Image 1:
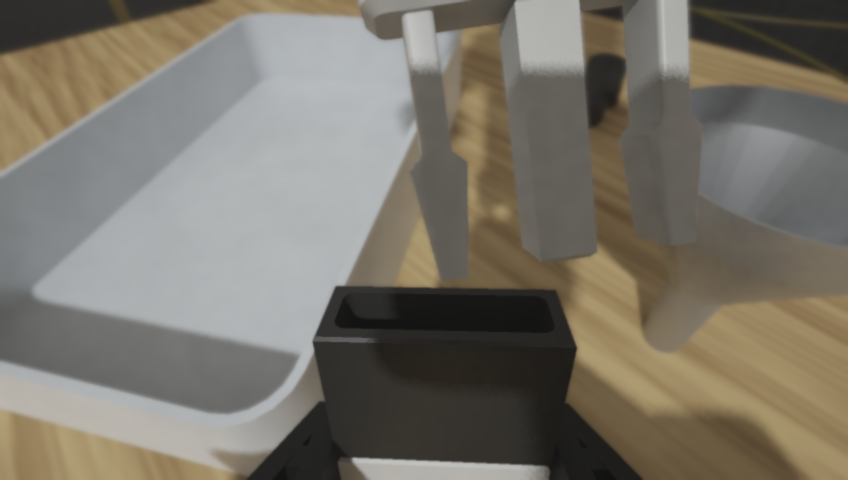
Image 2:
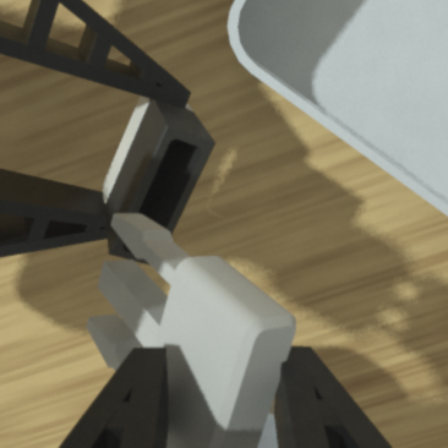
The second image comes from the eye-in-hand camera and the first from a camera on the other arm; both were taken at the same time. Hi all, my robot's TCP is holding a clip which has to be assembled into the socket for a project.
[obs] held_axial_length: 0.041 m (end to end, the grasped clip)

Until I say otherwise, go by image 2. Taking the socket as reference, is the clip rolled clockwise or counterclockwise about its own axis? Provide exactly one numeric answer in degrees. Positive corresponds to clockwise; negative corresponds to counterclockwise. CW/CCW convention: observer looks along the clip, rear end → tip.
-7.2

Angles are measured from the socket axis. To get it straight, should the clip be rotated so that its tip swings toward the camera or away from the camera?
Away from the camera

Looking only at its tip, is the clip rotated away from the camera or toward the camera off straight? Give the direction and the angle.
Toward the camera, 3.0°

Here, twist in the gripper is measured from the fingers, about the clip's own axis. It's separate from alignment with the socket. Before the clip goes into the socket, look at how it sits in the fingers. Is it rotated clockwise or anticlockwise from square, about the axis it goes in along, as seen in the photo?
It's rotated clockwise from square.

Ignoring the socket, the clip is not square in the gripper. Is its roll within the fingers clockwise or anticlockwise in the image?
Clockwise

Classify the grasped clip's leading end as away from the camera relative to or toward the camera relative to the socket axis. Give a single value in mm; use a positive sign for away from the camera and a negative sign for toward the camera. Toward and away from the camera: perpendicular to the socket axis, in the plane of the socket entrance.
+5.9

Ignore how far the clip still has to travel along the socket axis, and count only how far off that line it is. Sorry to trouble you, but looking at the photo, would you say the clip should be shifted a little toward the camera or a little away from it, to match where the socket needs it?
toward

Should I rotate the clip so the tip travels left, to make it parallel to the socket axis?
no

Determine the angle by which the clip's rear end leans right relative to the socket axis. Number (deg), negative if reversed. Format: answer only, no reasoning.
+20.6
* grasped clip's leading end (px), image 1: (557, 254)
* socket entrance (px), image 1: (443, 311)
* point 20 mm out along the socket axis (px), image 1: (443, 164)
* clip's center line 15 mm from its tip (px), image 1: (543, 97)
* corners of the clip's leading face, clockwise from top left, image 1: (436, 265), (657, 231), (697, 241), (440, 281)
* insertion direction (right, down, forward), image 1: [0.02, 0.86, 0.50]
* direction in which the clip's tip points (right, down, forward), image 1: [0.15, 0.97, 0.18]
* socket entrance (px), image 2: (161, 200)
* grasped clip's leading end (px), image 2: (114, 271)
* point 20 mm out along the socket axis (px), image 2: (177, 249)
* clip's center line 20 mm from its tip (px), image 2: (166, 332)
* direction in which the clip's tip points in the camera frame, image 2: [-0.58, -0.31, 0.75]
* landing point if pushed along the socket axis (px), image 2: (110, 236)
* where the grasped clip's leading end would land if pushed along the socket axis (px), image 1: (541, 352)
